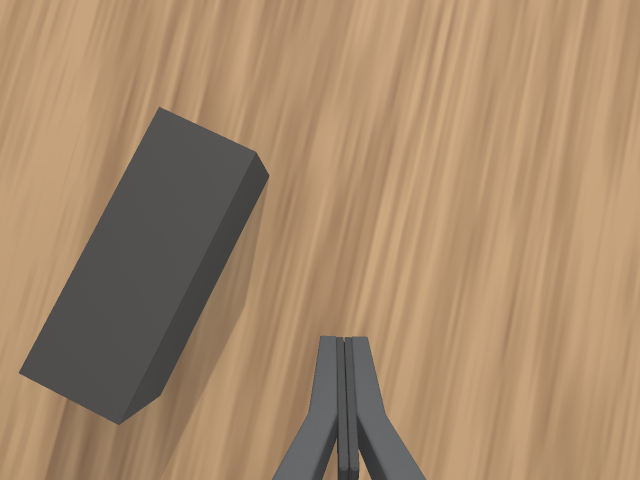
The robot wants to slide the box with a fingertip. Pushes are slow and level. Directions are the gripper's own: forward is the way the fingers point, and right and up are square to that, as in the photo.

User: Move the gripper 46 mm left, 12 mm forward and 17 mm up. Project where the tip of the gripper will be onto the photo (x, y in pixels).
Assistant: (174, 266)

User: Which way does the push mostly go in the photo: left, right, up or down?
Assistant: left

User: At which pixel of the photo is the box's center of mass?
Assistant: (159, 262)

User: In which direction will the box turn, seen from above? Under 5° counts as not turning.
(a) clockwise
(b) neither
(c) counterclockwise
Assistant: b

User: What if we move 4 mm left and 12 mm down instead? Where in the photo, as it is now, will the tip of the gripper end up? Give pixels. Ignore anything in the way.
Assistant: (327, 381)

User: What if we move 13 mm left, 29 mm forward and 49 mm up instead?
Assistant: (298, 137)
